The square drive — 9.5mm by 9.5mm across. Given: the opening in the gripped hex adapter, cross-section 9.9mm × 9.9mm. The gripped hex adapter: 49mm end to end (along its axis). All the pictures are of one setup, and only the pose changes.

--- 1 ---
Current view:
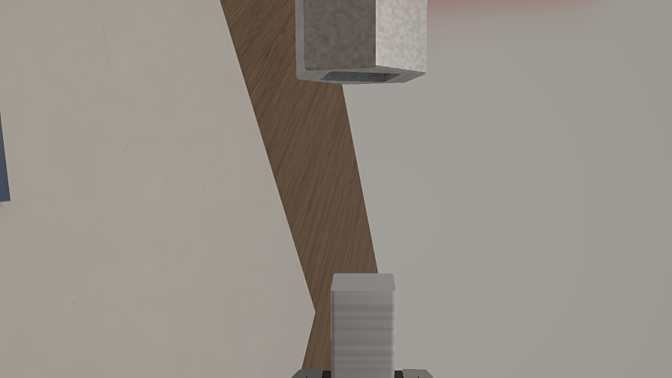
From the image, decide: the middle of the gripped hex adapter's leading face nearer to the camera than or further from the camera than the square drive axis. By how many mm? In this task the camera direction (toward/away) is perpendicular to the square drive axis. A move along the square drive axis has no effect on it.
1 mm nearer
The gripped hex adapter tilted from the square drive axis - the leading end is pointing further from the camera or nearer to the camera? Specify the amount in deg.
4° nearer
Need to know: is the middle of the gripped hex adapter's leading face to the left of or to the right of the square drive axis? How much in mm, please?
1 mm left
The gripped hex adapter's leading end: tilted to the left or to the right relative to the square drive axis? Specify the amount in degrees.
1° right
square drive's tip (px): (363, 281)
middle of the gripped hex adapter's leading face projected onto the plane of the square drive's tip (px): (358, 284)

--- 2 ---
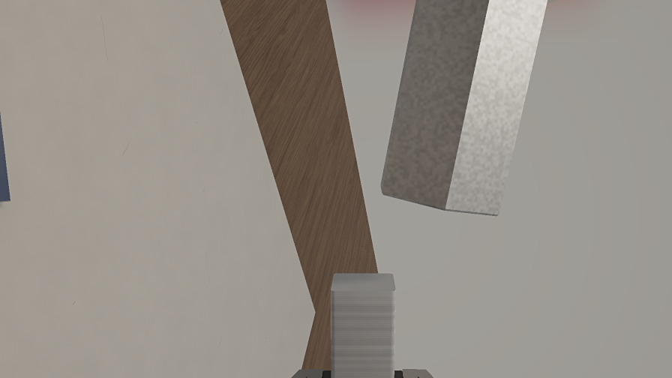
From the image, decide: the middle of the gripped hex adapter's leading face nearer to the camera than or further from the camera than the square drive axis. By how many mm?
1 mm nearer
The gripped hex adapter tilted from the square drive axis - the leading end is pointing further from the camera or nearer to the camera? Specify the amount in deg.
1° nearer
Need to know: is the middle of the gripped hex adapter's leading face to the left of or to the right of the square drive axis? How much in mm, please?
11 mm right
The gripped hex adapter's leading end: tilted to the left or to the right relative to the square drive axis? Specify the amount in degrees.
10° left
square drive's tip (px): (363, 281)
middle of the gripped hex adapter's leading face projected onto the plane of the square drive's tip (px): (433, 284)

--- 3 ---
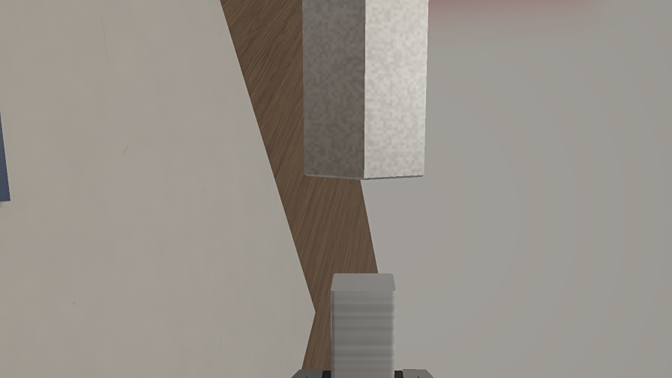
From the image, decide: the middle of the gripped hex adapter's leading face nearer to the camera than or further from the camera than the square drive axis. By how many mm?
0 mm
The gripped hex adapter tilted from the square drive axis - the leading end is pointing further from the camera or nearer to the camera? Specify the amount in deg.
0°
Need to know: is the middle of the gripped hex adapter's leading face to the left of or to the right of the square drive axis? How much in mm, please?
0 mm
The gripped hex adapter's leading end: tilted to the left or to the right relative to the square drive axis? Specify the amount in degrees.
0°
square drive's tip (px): (363, 281)
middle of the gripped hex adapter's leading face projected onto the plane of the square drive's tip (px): (363, 281)

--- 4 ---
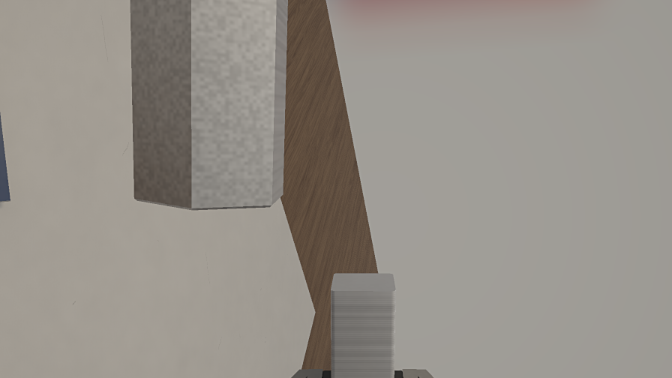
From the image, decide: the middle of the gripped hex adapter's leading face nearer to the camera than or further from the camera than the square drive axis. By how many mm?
7 mm nearer
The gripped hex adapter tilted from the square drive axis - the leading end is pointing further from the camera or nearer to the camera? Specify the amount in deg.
0°
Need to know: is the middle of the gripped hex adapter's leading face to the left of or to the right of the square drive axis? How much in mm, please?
21 mm left
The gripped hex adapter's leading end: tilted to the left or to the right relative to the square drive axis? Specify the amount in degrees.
2° left
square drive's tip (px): (363, 281)
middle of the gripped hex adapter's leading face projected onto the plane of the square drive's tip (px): (217, 301)

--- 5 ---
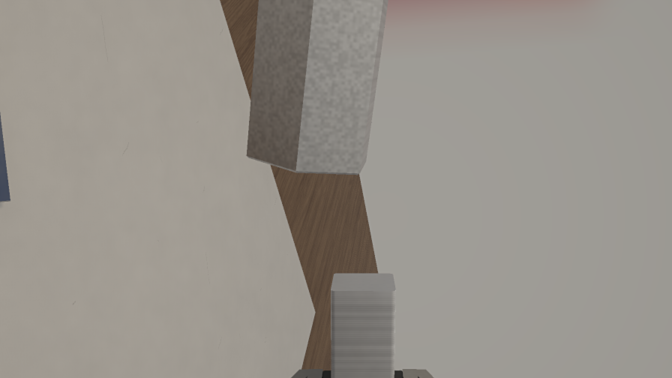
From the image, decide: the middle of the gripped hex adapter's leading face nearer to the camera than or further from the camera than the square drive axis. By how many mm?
4 mm further
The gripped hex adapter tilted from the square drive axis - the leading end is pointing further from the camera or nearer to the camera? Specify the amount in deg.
7° further
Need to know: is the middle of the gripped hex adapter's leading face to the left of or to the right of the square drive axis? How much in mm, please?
8 mm left
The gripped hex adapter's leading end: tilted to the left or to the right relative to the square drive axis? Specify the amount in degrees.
7° left
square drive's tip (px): (363, 281)
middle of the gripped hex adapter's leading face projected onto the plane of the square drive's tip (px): (310, 274)

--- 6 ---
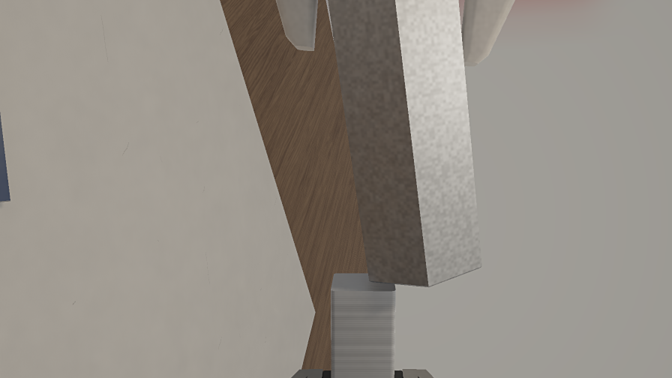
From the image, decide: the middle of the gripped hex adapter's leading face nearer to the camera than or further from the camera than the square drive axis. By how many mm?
2 mm further
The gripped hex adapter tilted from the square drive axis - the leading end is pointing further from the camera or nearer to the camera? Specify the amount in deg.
6° further
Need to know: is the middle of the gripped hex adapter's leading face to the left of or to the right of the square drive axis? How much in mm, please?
9 mm right
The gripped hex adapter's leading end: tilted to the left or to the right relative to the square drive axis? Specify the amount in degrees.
8° right
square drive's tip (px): (363, 281)
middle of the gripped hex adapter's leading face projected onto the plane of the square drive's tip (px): (422, 279)

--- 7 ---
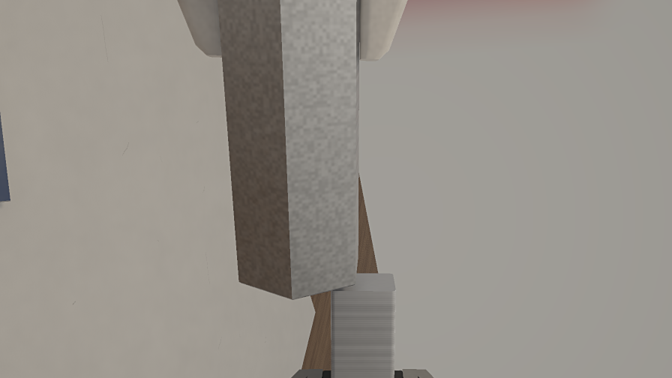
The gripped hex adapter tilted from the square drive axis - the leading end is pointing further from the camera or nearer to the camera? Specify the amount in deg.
10° further
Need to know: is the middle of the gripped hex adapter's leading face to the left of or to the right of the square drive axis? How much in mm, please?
9 mm left
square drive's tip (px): (363, 281)
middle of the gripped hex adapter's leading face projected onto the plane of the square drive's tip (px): (301, 281)

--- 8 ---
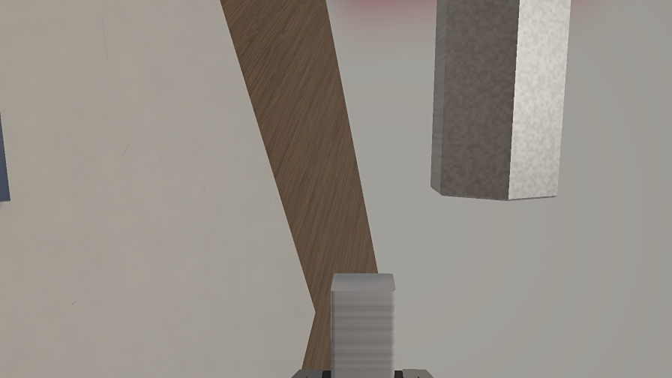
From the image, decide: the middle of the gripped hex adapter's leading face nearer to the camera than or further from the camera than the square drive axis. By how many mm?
2 mm further
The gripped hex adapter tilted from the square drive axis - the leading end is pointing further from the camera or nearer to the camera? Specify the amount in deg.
1° nearer
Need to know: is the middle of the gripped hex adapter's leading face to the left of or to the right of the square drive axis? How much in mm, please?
19 mm right
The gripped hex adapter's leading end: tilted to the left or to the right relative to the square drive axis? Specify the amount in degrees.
0°
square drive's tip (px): (363, 281)
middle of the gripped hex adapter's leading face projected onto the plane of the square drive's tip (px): (486, 283)
